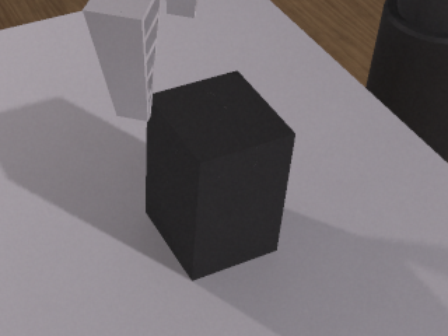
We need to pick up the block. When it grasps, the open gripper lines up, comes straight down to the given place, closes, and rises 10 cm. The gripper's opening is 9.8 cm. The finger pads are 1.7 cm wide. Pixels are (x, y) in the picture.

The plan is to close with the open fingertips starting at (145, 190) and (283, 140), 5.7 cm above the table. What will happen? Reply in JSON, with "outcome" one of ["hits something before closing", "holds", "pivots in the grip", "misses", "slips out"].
{"outcome": "holds"}
